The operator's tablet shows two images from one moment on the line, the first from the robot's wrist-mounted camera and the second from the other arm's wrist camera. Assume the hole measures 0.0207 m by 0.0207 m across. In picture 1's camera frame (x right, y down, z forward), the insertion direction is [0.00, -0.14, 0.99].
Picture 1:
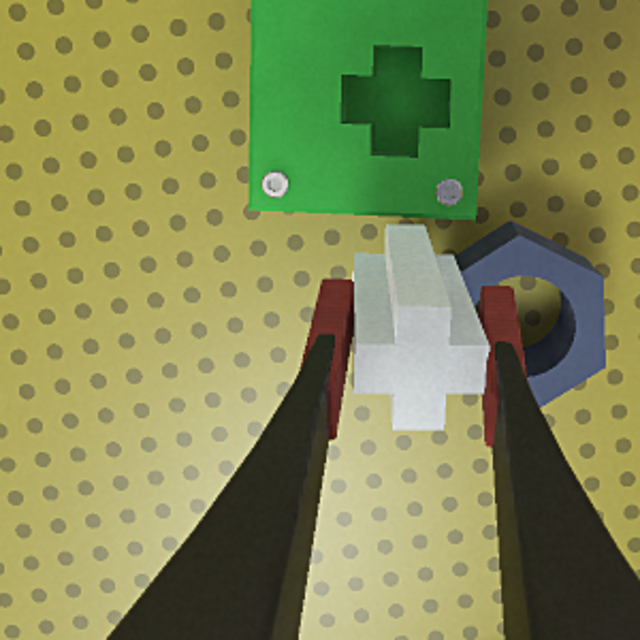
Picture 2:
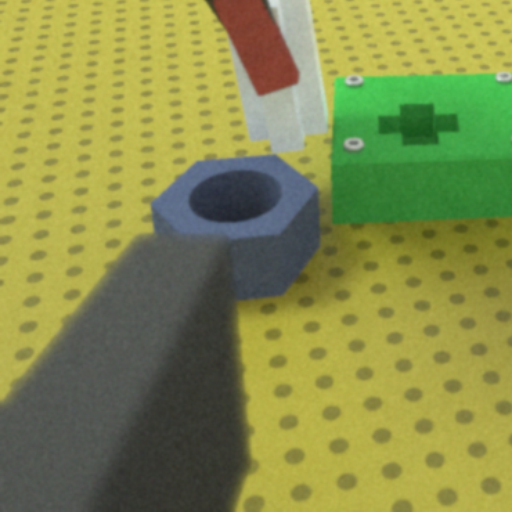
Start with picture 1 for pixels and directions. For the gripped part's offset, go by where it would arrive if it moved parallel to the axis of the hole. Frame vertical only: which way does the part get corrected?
Toward the top
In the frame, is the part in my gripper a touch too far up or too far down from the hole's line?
down
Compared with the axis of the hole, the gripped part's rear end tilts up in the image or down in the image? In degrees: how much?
down, 6°
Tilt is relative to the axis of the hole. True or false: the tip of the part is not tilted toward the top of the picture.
False
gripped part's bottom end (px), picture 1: [403, 272]
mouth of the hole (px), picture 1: [396, 101]
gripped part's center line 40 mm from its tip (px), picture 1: [421, 368]
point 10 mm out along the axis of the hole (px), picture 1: [393, 102]
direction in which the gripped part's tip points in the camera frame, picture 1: [-0.09, -0.24, 0.97]
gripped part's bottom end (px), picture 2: [290, 128]
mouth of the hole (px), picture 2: [418, 123]
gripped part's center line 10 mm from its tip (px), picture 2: [283, 95]
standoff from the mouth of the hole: 1.5 mm
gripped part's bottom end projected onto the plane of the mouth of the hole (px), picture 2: [290, 133]
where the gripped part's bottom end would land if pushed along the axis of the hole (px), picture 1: [403, 270]
